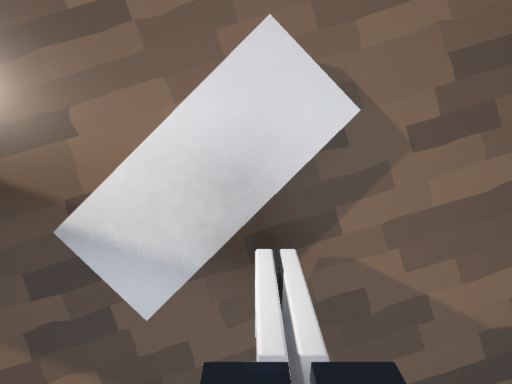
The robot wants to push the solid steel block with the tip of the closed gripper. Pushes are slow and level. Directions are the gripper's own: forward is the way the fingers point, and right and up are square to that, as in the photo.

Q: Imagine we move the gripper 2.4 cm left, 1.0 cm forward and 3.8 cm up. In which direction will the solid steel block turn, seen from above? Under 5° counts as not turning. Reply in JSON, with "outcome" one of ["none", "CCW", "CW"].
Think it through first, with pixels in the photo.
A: The push goes from [274, 272] to [215, 175].
In the photo, it goes mostly up.
The center of mass is at [211, 172].
The push's line passes through the center of mass.
Pushing up, through the center of mass, slides it with almost no turn.
Answer: {"outcome": "none"}

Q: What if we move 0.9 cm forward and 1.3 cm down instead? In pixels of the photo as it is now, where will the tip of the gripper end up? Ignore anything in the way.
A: [272, 284]

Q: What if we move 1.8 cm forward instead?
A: [271, 250]

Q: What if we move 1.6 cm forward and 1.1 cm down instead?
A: [271, 273]

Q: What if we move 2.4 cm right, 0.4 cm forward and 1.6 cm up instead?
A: [334, 232]
